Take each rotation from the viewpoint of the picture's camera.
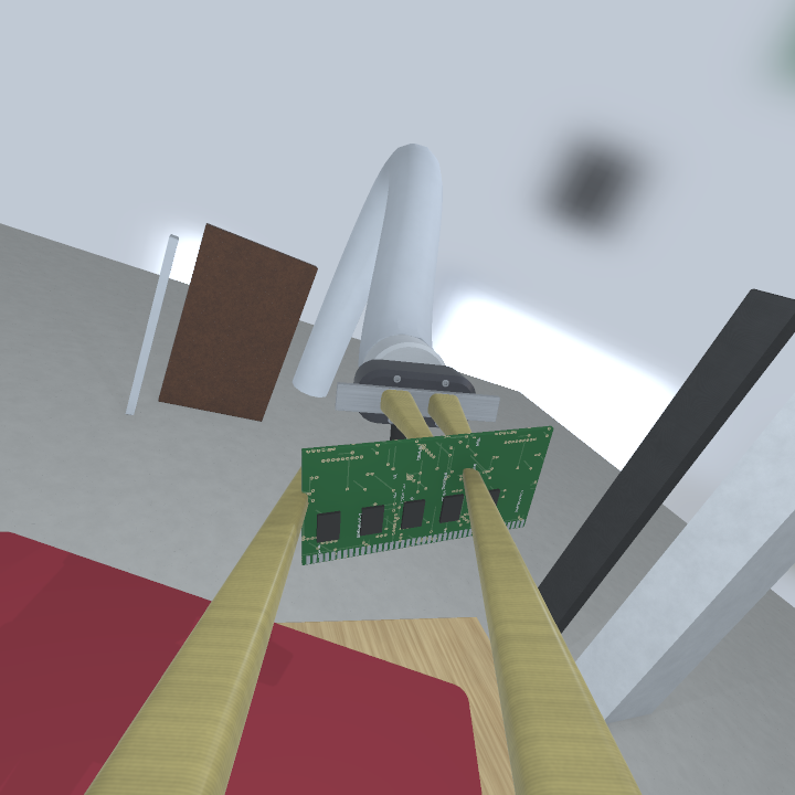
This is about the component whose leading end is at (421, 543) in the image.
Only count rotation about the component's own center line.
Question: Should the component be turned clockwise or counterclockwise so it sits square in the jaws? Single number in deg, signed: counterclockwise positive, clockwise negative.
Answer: -19.4

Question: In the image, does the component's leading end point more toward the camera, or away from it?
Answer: Away
